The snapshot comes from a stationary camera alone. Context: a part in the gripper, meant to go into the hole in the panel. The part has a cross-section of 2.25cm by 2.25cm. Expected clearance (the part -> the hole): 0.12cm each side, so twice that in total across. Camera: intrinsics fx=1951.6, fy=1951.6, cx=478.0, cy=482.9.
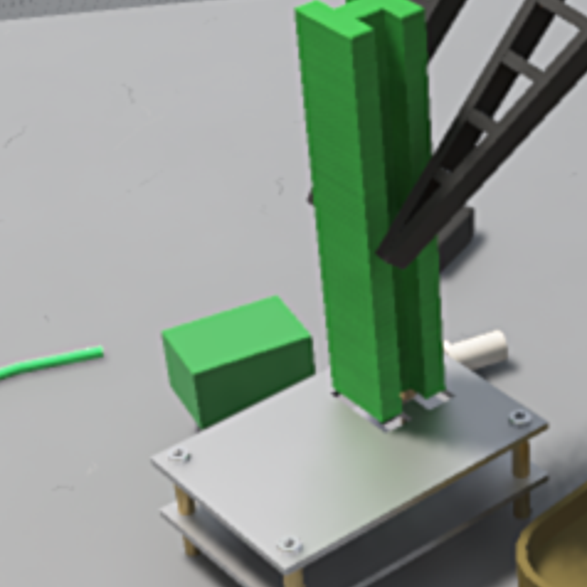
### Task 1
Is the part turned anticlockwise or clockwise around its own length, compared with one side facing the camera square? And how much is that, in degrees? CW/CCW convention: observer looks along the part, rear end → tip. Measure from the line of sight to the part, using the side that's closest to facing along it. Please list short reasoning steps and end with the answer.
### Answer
Across its tip, its midline runs from x=358, y=405 to x=419, y=374
Square to the camera, that would run from x=350, y=392 to x=427, y=386
So it's rolled about 36° anticlockwise
So: Anticlockwise, 36 degrees

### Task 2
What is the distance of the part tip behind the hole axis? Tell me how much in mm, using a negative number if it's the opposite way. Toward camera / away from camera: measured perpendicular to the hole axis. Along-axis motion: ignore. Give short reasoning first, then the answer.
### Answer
Tip at x=389, y=389, hole at x=392, y=394
Gap along the axis ≈ 2.0 mm
Pushed straight in, it lands at x=389, y=395
Its miss has a component of 0.6 px toward the viewer
Scale that way ≈ 2.14 px/mm
Offset = 0.6 / 2.14 = 0.3 mm
So: -0.3

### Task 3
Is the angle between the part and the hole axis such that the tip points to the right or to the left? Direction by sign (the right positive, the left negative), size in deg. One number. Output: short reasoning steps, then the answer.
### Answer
Tip at x=389, y=389
50 mm back along its center line: x=376, y=235
If it were straight, that would be at x=377, y=235
The difference has a component of 0.5 px to the left
At about 3.83 px/mm, that's 0.5 / 3.83 = 0.1 mm
Its rear end leans asin(0.1 / 50) = 0° that way
So: 0
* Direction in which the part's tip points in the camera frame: [0.03, 0.78, 0.63]
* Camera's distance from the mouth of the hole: 54.4 cm
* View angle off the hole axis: 54 degrees
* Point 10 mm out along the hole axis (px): x=390, y=365
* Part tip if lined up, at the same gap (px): x=392, y=389
